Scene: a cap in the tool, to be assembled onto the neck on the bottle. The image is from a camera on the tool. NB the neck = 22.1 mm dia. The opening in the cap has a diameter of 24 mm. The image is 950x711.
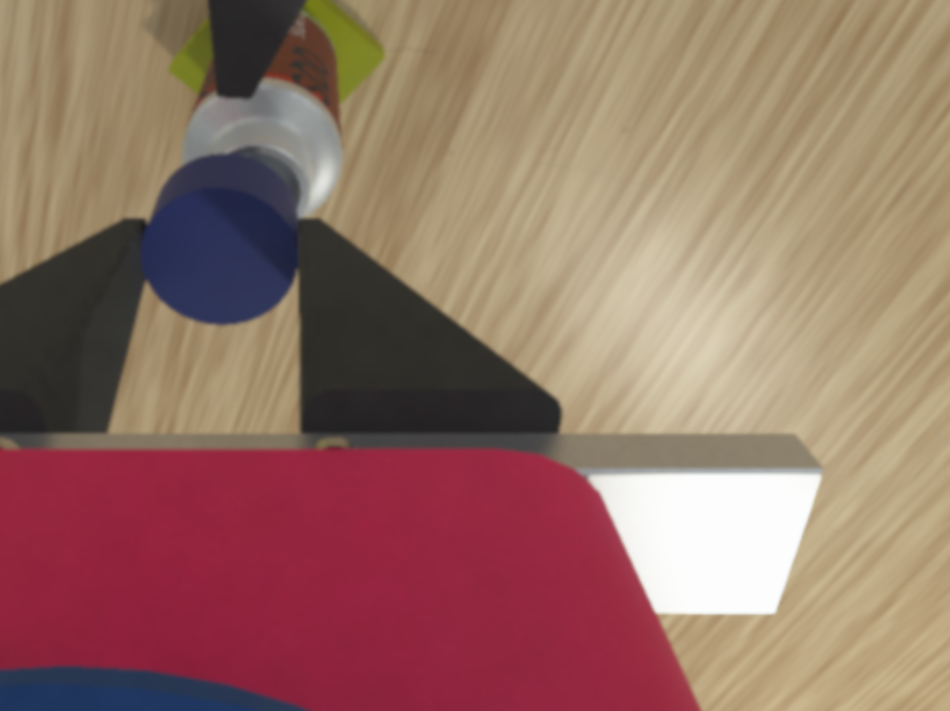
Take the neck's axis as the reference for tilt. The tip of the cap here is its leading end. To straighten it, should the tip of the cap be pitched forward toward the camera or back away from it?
The tip should be pitched forward toward the camera.
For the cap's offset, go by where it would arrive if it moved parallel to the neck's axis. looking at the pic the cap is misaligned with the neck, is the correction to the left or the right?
to the right
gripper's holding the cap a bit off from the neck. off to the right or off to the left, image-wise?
to the left
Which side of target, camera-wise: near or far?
Far.
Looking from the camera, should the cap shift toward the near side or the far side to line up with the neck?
Near side
